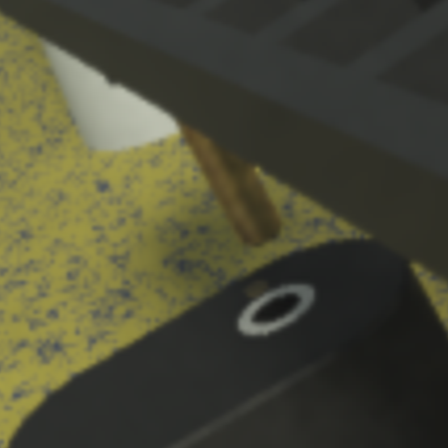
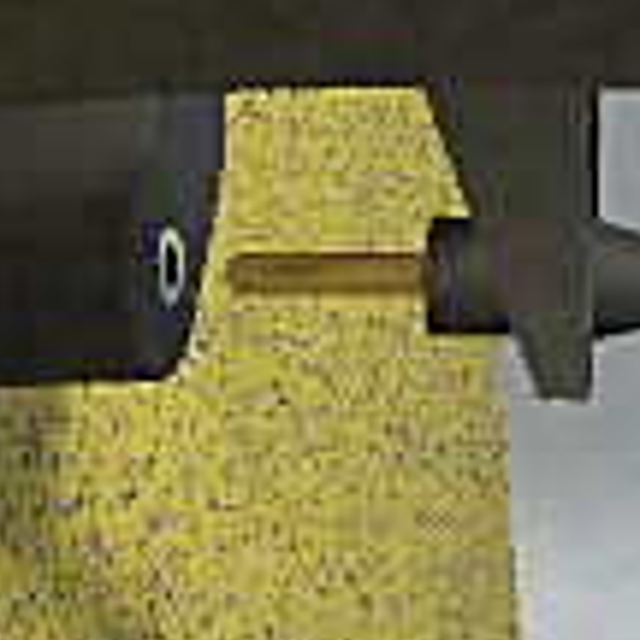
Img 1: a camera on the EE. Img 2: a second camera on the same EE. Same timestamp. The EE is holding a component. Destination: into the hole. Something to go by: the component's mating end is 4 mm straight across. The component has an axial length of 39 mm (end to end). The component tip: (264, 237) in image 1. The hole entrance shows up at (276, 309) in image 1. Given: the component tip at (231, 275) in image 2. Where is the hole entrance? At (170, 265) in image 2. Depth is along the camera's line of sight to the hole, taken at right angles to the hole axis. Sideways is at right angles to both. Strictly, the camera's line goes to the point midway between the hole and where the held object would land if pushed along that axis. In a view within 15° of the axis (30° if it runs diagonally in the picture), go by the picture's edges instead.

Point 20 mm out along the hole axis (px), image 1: (164, 108)
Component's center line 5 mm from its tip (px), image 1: (236, 186)
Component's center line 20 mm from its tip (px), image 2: (455, 276)
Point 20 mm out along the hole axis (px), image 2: (387, 259)
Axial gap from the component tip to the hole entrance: 6 mm
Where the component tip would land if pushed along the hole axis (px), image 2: (164, 278)
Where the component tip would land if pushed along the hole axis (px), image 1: (298, 300)
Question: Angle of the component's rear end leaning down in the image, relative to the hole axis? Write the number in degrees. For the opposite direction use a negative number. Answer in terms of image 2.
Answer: +1.2
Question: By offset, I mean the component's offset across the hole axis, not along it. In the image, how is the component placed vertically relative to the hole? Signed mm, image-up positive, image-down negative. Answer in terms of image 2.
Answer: -1 mm
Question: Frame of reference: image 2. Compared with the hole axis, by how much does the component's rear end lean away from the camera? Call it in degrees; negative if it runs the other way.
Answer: 0.0
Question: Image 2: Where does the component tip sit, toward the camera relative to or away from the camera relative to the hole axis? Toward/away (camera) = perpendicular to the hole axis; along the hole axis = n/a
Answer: Toward
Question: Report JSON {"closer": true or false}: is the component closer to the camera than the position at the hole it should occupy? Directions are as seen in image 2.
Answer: {"closer": true}
